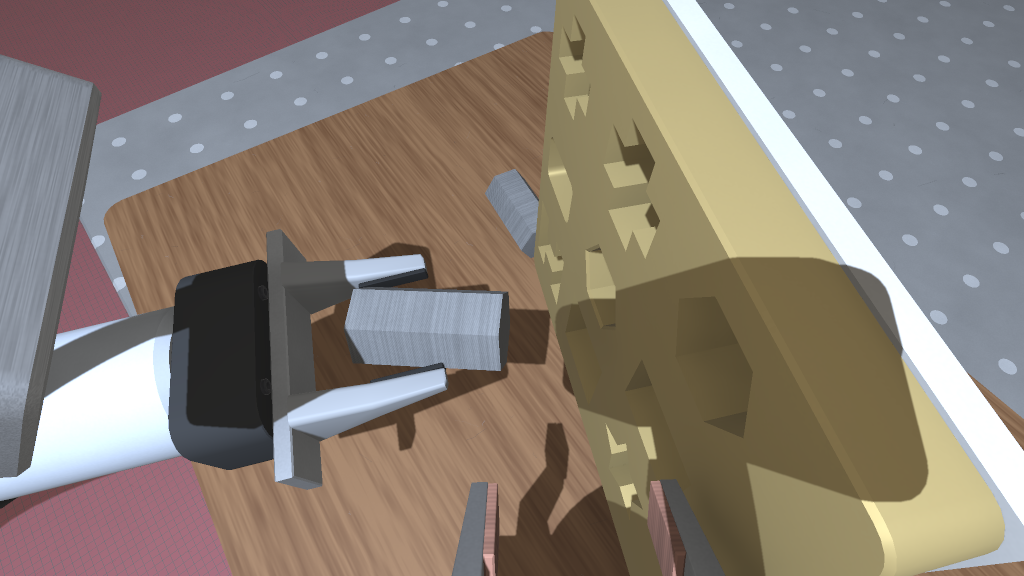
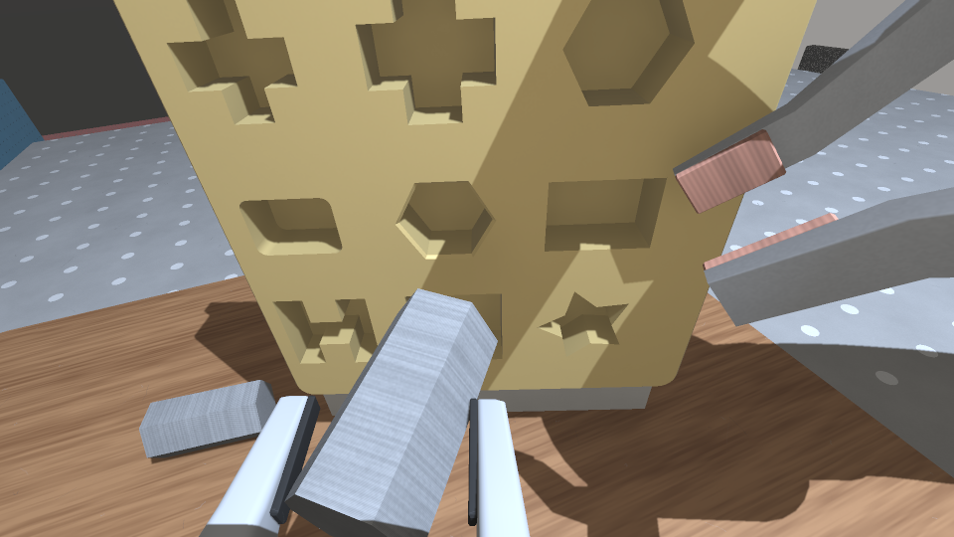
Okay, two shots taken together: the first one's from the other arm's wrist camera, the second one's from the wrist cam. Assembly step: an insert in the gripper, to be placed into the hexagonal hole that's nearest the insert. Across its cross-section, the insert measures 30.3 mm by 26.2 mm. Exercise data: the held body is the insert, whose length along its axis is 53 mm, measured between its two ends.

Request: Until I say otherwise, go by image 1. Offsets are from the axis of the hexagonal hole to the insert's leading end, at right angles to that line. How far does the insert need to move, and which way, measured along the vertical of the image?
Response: 7.8 mm toward the top
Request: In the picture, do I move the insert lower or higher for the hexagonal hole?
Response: Move it higher in the picture.
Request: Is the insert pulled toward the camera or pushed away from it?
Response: pushed
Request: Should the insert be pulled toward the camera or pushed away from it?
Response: pulled
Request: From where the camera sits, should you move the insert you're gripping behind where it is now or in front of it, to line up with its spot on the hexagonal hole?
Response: In front
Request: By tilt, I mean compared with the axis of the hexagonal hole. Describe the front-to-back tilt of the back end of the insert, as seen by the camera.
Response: Leaning away from the camera
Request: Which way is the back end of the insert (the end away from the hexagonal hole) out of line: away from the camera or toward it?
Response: Away from the camera
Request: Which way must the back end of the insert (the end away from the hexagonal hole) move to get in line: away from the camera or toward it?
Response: Toward it
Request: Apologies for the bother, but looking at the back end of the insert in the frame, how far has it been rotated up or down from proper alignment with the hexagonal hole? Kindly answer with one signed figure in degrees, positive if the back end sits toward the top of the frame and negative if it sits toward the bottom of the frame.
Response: +13°
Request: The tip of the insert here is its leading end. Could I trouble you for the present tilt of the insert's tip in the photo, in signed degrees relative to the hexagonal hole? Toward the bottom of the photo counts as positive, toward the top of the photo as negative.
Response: +13°
